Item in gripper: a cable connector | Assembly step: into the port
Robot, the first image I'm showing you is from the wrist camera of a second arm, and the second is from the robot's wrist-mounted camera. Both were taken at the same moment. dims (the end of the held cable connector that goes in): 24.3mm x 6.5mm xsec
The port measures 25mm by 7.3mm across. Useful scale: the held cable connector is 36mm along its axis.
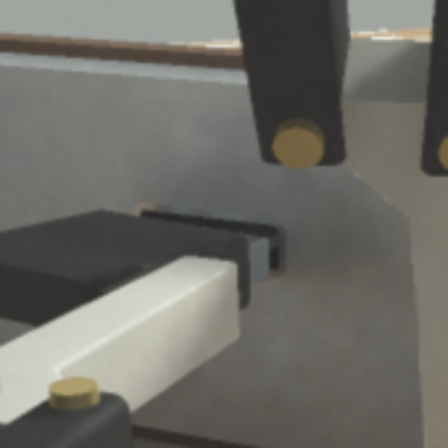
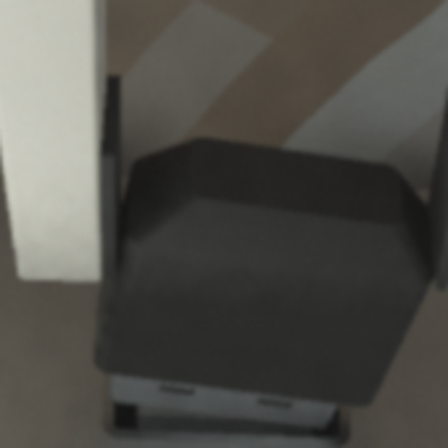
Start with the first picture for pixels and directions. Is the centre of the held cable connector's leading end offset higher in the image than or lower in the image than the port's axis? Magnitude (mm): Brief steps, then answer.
Leading end at [207, 247], port at [208, 239]
Gap along the axis ≈ 2.0 mm
Pushed straight in, it lands at [214, 244]
Its miss has a component of 6.6 px down in the image
Scale that way ≈ 6.42 px/mm
Offset = 6.6 / 6.42 = 1.0 mm
Answer: Lower, 1.0 mm

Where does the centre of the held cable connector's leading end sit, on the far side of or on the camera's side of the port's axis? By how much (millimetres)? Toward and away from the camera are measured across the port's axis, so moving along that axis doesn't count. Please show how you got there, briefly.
The first picture: leading end at [207, 247], port at [208, 239]
The second picture: leading end at [219, 390], port at [226, 406]
Let g be the gap along the axis, d the offset away from the first picture's camera, and s the offset downward in the first picture
s ≈ 1.0 mm
In the first picture it looks 0.7 mm out along the axis: 0.57 g + 0.82 d = 0.7
In the second picture it looks -1.0 mm across the axis (right is positive): 0.85 d - 0.52 s = -1.0
Solving: g = 2.0 mm, d = -0.6 mm
Answer: Camera's side, 0.6 mm

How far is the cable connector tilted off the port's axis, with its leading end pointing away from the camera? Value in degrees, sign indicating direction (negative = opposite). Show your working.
If it were straight, the cable connector would be seen about 35° from end-on
It's seen about 42° from end-on
Its rear end leans 42 - 35 = 7° away from the camera, so its leading end points towards the camera
Answer: -7

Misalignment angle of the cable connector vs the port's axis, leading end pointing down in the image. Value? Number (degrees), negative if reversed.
+6

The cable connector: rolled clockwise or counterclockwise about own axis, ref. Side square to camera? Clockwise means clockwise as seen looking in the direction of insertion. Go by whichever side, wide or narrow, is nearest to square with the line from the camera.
Clockwise
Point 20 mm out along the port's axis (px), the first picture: [135, 272]
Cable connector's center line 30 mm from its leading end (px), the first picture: [64, 287]
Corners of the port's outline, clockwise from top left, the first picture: [139, 209], [278, 225], [280, 271], [142, 253]
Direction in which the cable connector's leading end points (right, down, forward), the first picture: [0.50, -0.22, 0.84]
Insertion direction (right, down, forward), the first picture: [0.37, -0.29, 0.88]
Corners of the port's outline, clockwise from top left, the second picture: [115, 374], [337, 384], [340, 439], [112, 429]
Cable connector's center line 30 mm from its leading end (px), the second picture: [281, 222]
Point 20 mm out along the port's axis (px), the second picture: [237, 292]
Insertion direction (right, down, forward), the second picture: [-0.04, 0.73, 0.68]
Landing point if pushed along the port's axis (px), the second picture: [218, 401]

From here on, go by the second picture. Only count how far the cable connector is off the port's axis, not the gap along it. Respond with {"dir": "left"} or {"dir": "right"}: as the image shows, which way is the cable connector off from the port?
{"dir": "left"}

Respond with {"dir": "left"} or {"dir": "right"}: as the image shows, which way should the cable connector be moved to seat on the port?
{"dir": "right"}
